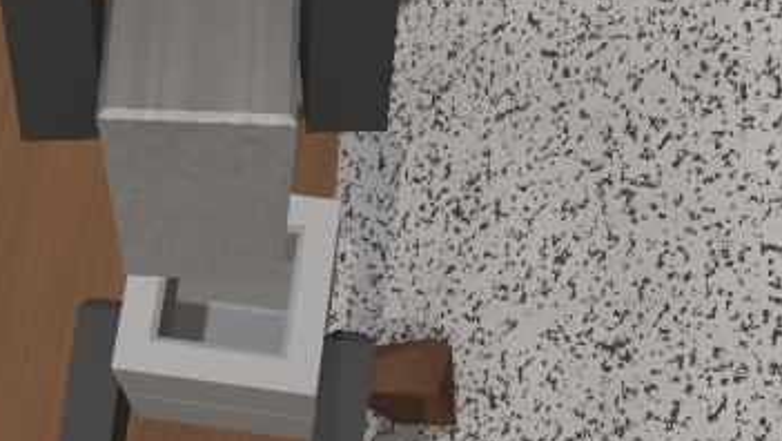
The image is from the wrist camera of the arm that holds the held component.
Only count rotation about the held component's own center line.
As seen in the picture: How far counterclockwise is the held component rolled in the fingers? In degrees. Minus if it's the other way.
-4.1
